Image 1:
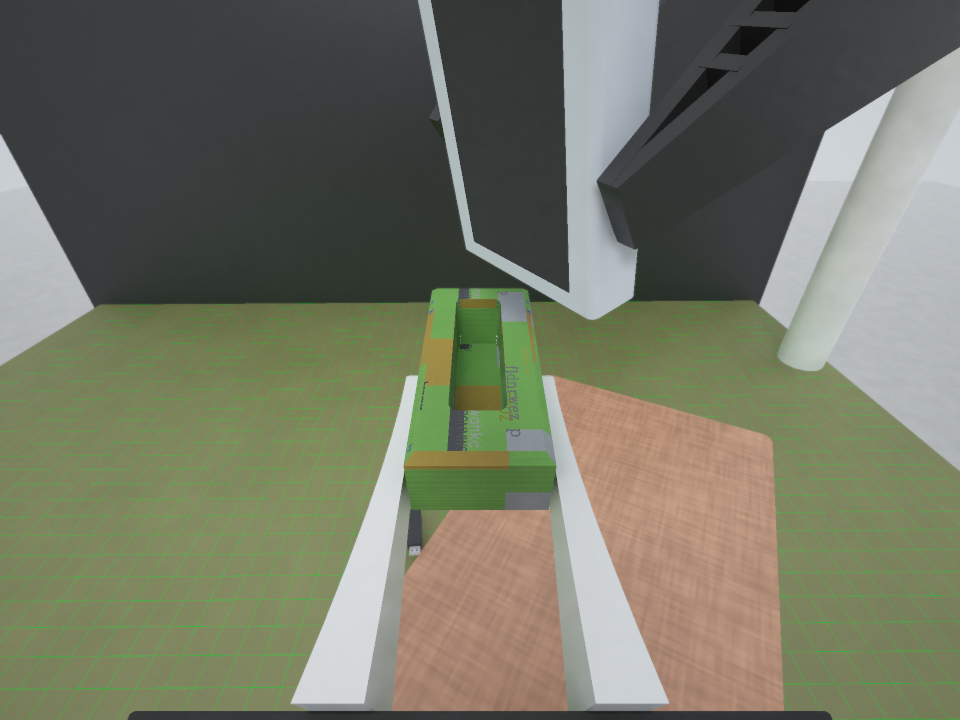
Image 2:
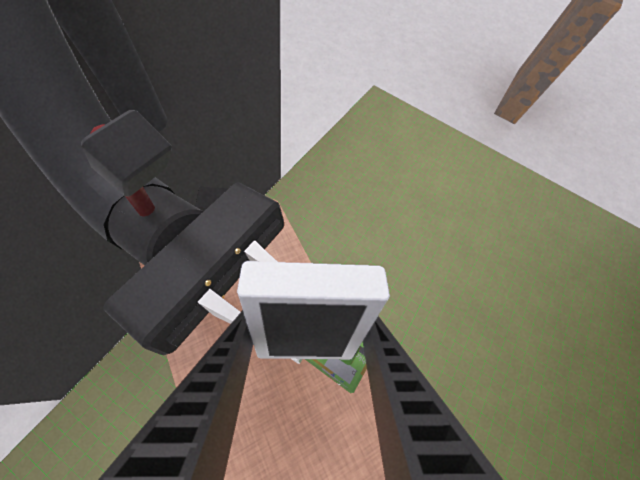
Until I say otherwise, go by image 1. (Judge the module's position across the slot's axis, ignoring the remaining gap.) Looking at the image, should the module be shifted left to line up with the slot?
Yes

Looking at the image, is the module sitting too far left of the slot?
No

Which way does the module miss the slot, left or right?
right

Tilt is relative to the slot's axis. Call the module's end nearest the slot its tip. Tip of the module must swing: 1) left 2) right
1

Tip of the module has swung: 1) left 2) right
2

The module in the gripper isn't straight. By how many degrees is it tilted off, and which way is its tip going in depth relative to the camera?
2.6°, tip away from the camera

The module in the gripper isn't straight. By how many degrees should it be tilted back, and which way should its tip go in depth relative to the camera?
2.6°, tip toward the camera

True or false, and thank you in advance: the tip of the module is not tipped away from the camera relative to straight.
False

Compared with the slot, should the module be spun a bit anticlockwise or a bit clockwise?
clockwise

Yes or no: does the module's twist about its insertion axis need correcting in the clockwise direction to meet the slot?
Yes

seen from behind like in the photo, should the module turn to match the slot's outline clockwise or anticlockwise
clockwise
